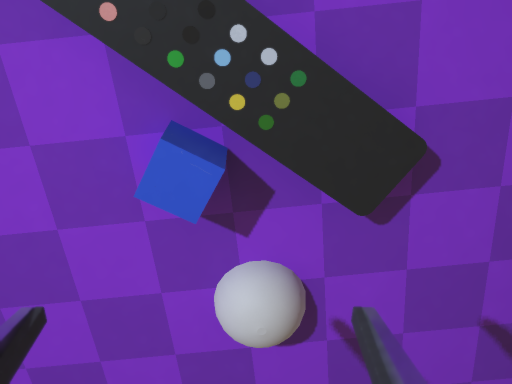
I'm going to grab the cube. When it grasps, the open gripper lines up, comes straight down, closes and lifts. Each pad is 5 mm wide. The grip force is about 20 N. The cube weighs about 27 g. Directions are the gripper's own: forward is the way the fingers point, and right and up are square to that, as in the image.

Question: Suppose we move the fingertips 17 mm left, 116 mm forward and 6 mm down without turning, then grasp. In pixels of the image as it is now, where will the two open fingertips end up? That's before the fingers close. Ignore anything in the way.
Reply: [112, 167] and [264, 169]

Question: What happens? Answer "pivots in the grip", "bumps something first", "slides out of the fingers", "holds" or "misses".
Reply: holds
